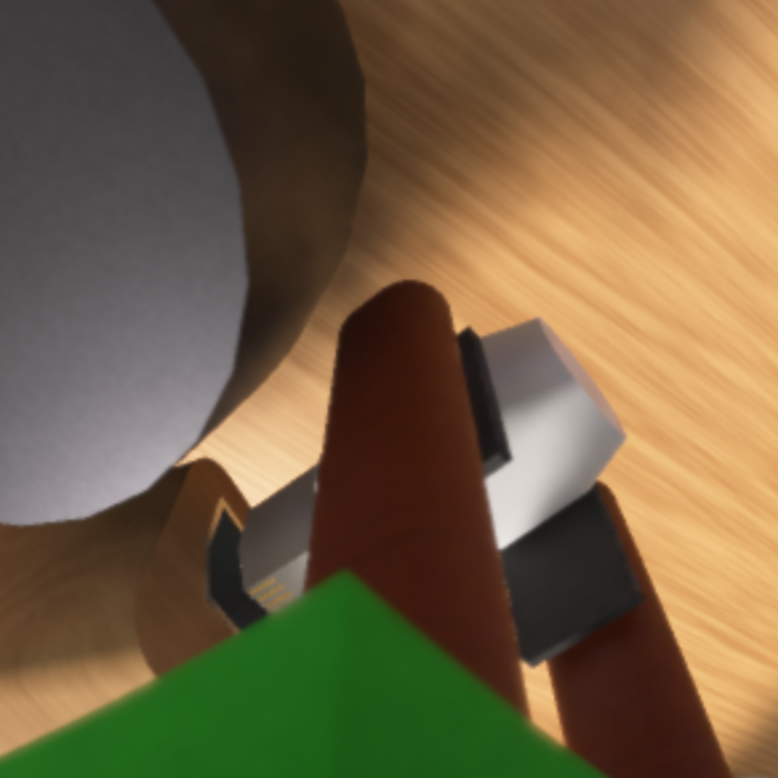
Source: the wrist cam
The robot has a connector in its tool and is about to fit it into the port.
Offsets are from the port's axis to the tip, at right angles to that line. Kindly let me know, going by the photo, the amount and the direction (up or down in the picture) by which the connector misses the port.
Down, 1 mm
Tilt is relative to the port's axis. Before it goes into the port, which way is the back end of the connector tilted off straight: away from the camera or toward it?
The back end is tilted 6° toward the camera.
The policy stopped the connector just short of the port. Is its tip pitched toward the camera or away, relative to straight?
Its tip is pitched away from the camera.
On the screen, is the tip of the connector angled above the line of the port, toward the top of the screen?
No
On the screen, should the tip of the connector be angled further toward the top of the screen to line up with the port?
Yes
